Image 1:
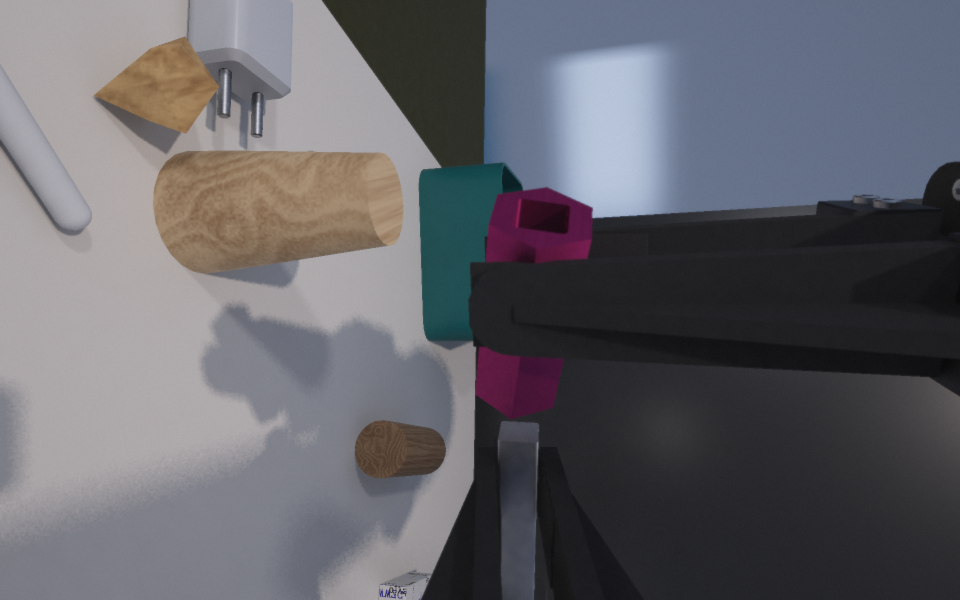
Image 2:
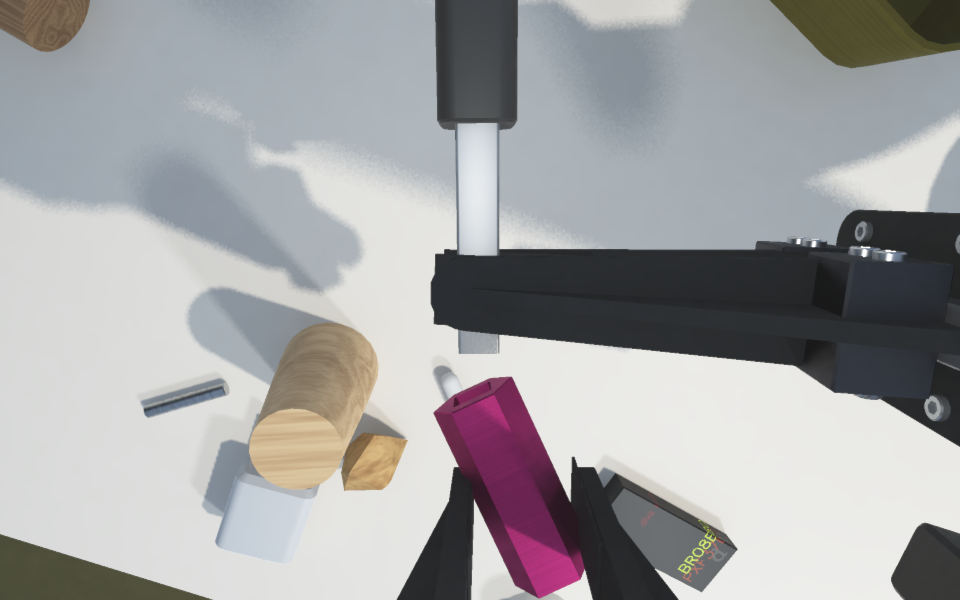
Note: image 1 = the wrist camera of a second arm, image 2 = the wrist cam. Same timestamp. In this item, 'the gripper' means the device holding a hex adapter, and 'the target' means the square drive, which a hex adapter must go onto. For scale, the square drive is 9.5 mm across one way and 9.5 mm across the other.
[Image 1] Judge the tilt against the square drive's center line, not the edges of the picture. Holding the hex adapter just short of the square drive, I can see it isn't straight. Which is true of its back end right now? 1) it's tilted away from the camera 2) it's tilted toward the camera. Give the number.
2
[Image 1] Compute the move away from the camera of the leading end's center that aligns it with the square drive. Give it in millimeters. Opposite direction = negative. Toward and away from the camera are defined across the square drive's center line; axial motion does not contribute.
-1.7
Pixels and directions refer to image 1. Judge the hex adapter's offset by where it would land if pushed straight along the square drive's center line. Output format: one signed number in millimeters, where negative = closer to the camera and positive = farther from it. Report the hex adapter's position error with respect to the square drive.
1.7
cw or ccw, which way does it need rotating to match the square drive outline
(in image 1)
ccw
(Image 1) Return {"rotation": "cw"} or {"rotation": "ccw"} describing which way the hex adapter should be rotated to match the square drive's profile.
{"rotation": "ccw"}
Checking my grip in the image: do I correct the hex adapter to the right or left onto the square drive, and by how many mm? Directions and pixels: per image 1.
Right, 0.8 mm
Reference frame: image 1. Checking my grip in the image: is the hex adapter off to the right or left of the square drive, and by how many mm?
Left, 0.8 mm
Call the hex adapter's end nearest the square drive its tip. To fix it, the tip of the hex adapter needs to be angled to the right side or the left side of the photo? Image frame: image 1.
It needs to be angled to the right side.
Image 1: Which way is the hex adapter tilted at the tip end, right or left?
Left
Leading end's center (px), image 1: [516, 384]
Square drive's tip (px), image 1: [519, 431]
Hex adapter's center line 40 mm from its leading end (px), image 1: [536, 251]
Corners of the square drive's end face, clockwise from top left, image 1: [501, 420], [539, 423], [538, 443], [497, 440]
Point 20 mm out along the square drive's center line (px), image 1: [520, 355]
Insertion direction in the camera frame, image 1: [0.01, 0.96, 0.29]
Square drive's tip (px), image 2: [478, 348]
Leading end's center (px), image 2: [472, 394]
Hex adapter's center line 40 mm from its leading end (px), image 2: [540, 539]
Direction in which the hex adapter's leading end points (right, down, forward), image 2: [-0.42, -0.91, -0.06]
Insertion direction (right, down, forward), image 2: [-0.01, -0.98, -0.18]
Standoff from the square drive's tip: 11.7 mm
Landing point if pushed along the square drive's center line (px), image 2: [471, 347]
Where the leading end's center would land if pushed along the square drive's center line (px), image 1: [515, 427]
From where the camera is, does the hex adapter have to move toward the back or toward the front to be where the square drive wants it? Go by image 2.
front
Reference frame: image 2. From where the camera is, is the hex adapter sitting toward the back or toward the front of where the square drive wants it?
back
